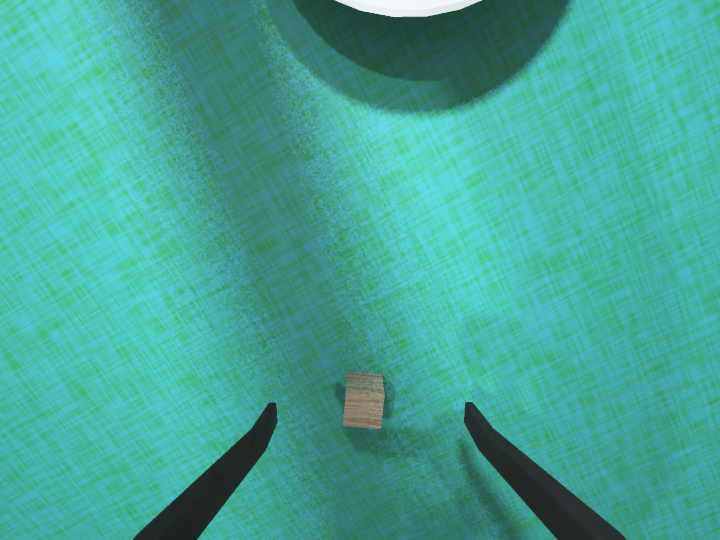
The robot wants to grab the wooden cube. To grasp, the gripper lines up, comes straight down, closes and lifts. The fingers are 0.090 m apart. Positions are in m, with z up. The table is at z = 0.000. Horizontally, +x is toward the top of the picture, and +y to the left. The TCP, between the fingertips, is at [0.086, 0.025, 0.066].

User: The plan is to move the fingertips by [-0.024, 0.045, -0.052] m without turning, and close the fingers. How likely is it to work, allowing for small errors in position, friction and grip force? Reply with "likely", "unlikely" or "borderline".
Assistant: unlikely

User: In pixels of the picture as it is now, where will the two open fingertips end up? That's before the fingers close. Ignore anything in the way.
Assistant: [233, 395] and [368, 395]

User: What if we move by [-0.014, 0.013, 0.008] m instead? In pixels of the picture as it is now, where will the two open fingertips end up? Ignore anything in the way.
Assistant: [245, 450] and [439, 450]

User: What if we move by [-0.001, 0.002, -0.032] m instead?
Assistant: [288, 379] and [441, 378]

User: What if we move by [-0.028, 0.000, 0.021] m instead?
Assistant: [266, 503] and [477, 502]

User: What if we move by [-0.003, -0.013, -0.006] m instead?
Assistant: [306, 410] and [485, 410]
